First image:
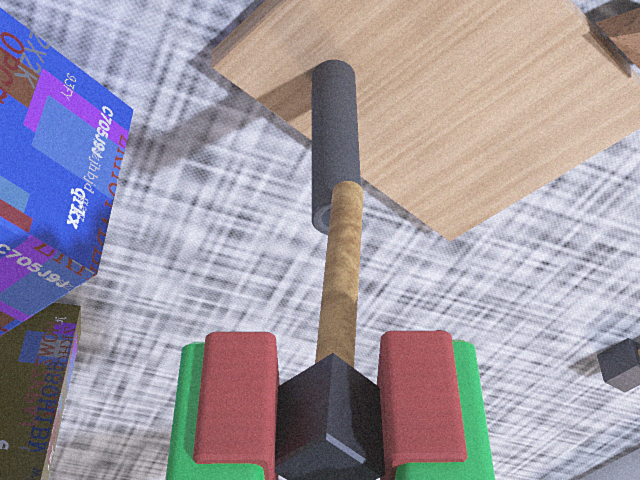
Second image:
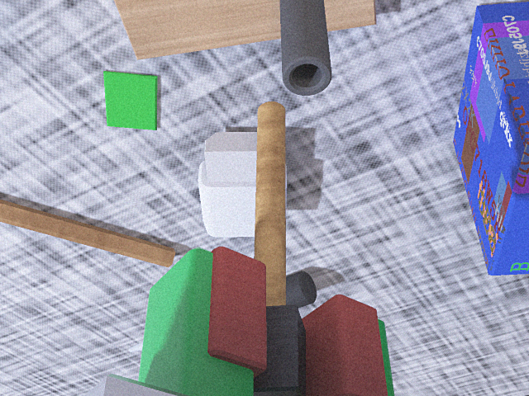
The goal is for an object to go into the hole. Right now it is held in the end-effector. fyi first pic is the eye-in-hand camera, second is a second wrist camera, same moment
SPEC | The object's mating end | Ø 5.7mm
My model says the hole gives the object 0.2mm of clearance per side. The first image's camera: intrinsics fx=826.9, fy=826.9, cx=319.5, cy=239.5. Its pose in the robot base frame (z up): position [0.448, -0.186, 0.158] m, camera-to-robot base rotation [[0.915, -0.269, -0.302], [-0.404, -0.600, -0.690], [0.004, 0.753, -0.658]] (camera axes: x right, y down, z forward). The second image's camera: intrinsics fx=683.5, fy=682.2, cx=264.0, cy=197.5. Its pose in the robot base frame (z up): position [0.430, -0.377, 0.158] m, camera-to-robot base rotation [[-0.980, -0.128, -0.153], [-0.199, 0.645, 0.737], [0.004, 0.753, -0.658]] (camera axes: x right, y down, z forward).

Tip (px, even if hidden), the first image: (348, 191)
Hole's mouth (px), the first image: (337, 220)
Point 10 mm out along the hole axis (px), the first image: (338, 261)
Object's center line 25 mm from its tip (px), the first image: (340, 286)
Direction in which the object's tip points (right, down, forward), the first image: [0.07, -0.65, 0.76]
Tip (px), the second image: (271, 107)
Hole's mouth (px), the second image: (307, 77)
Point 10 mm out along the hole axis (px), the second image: (309, 111)
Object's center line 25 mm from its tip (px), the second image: (270, 213)
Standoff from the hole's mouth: 1.4 mm
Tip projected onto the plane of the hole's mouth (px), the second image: (271, 103)
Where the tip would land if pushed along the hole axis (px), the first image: (348, 185)
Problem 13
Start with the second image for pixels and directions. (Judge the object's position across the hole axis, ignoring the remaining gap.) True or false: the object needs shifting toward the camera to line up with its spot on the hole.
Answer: True
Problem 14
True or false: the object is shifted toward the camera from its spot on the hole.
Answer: False
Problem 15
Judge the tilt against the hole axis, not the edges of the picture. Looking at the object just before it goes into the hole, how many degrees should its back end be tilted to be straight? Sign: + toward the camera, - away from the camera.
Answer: +9°
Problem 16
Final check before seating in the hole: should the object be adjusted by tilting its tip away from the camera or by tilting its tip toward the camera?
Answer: It should be adjusted by tilting its tip 9° away from the camera.
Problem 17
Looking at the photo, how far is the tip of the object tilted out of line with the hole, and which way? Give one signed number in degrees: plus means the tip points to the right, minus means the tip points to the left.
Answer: 2°
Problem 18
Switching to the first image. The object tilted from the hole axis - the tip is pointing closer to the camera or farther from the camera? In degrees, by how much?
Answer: 8 degrees farther
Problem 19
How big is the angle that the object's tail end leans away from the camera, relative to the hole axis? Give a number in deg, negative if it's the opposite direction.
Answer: -8
